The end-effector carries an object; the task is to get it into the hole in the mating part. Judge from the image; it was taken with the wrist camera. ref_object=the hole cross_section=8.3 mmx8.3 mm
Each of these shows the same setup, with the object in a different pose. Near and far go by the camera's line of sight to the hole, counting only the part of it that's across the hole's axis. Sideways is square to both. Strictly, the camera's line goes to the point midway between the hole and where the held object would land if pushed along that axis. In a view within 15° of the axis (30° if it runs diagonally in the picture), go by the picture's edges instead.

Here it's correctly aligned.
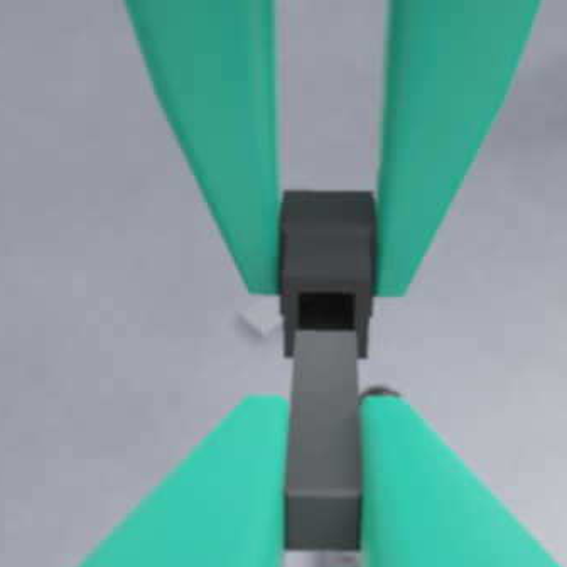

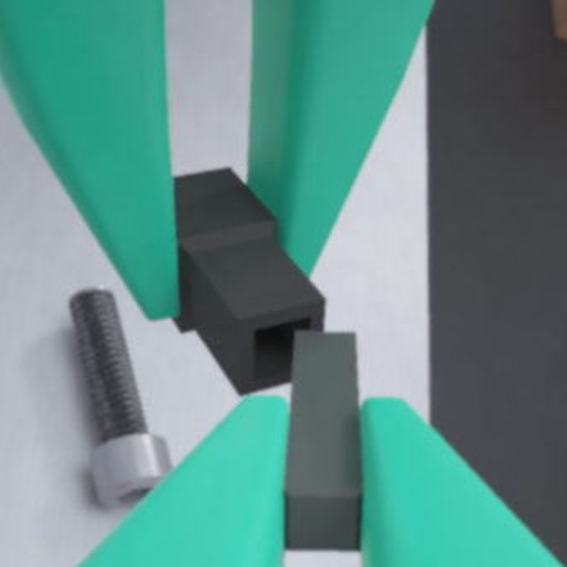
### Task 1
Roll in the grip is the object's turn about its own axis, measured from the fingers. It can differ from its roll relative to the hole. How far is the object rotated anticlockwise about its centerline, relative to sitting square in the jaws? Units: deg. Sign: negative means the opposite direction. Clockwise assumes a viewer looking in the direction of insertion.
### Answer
0
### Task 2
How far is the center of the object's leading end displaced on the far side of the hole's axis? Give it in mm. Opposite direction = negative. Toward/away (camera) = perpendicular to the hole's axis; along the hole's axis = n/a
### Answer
3.1
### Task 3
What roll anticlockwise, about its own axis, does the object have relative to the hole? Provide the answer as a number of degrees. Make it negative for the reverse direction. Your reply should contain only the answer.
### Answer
0

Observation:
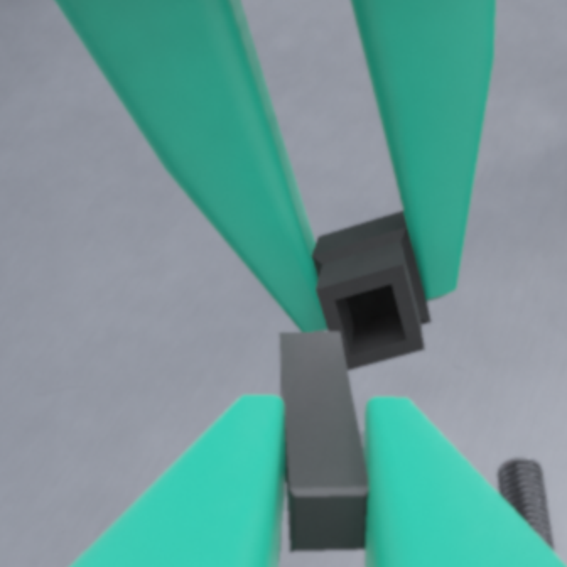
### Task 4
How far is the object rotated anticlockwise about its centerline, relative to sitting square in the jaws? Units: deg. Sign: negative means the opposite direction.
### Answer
0
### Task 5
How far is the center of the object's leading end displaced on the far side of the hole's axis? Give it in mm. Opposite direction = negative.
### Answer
3.7
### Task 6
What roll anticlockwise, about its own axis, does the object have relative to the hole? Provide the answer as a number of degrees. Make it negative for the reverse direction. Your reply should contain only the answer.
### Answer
-18

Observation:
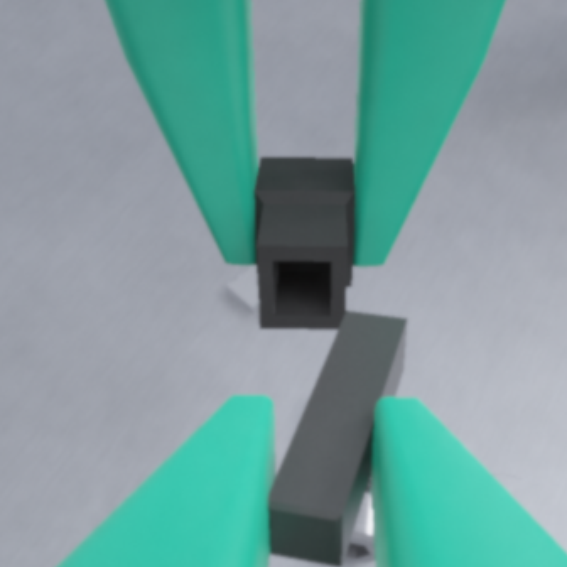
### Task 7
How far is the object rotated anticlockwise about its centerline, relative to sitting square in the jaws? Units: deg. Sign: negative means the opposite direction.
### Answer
1
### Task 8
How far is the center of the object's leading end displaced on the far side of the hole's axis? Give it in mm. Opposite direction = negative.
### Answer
1.3
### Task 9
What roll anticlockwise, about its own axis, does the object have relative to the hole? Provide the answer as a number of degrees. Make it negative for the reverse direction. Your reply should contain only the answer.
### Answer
0

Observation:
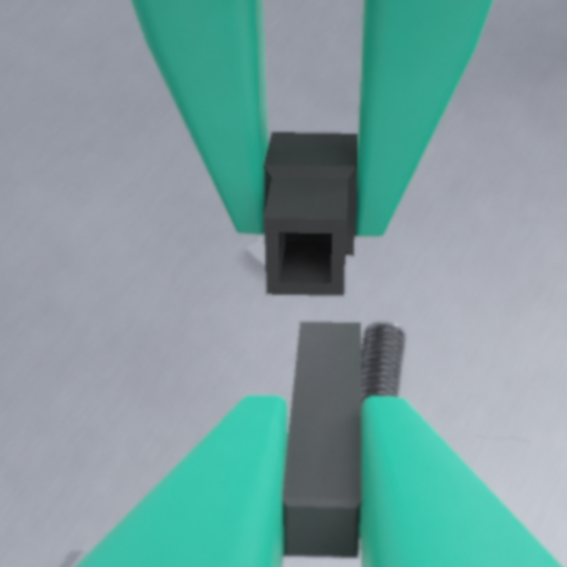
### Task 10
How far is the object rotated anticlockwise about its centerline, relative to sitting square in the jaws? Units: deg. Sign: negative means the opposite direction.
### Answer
0
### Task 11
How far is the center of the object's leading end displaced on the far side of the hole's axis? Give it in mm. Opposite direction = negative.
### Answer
0.1
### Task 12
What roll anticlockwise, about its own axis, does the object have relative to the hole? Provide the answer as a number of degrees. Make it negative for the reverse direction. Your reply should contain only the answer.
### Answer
0

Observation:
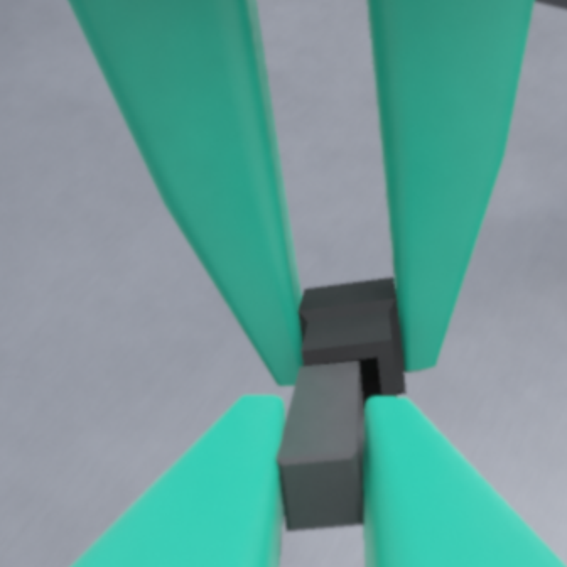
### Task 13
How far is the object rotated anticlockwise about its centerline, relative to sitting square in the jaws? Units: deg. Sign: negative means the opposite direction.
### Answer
7
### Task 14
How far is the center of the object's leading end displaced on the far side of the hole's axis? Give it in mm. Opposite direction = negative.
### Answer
-0.6
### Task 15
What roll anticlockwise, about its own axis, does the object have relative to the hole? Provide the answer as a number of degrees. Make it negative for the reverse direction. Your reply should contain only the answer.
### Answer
-1

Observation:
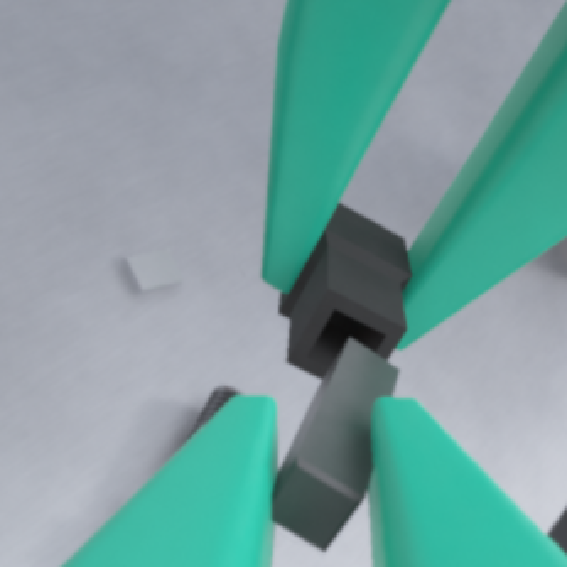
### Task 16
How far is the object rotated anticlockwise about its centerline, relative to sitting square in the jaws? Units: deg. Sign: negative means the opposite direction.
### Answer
-30
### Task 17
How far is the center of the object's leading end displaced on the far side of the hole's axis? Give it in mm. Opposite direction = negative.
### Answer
1.3
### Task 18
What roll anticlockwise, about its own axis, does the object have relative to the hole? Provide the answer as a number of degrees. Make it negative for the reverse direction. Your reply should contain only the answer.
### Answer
-2
